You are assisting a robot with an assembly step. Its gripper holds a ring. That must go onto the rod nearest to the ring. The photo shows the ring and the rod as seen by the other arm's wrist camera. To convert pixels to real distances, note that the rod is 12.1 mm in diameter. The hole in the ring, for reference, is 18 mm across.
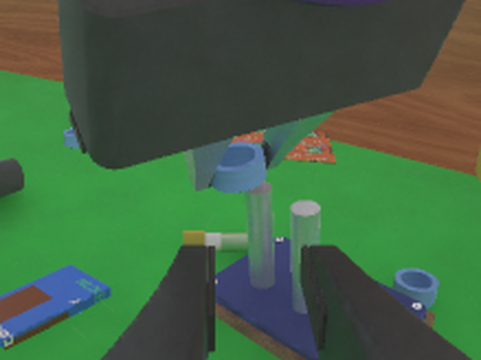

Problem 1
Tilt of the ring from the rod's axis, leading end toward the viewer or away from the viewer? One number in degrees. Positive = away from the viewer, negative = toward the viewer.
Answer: 3

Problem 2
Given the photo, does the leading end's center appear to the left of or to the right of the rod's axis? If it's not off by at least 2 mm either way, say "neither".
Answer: Left

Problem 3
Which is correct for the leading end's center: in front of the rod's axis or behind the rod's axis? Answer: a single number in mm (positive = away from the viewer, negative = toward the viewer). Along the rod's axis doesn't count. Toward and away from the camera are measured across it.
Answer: -0.6

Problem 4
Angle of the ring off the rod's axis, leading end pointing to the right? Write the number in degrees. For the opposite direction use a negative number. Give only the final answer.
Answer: 5
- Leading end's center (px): [238, 177]
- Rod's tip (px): [258, 187]
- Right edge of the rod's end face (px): [271, 186]
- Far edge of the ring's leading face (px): [238, 163]
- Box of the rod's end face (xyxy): [244, 180, 271, 194]
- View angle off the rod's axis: 61 degrees
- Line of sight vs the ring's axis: 59 degrees
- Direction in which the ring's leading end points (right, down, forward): [0.17, 0.84, 0.52]
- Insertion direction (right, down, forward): [0.08, 0.87, 0.48]
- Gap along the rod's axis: 5.6 mm
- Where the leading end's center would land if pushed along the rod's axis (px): [239, 189]
